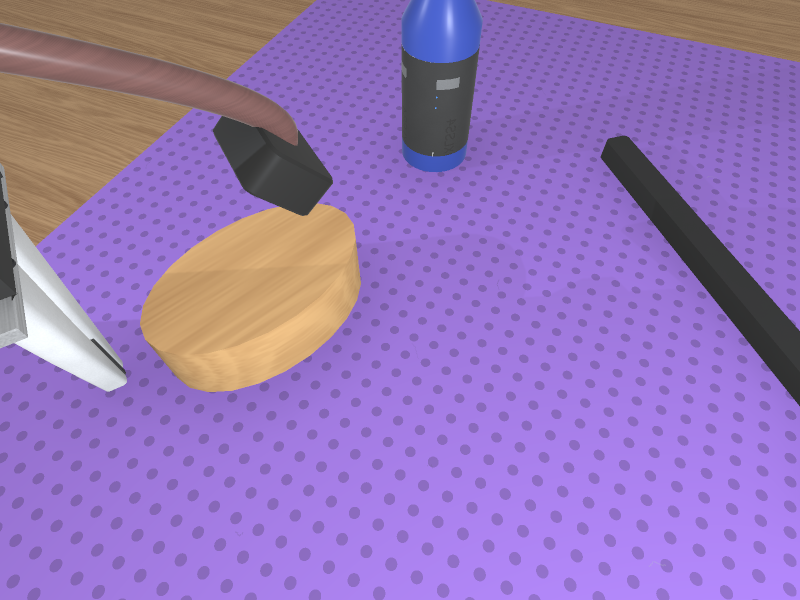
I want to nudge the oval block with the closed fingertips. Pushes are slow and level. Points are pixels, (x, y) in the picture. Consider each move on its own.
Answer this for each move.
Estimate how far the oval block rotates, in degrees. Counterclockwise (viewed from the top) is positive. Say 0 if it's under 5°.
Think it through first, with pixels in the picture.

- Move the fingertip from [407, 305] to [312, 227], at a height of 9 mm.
Center of mass: [263, 293]
Looking along the push, its line passes 59 mm right of the center of mass.
Pushing on the right turns it counterclockwise.
Answer: 29

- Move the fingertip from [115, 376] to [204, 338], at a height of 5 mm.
Center of mass: [263, 293]
Looking along the push, its line passes 1 mm right of the center of mass.
That leaves almost no lever to turn it.
Answer: 0

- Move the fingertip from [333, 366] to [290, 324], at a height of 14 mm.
Center of mass: [263, 293]
The line of the push goes through the center of mass.
That leaves almost no lever to turn it.
Answer: 0
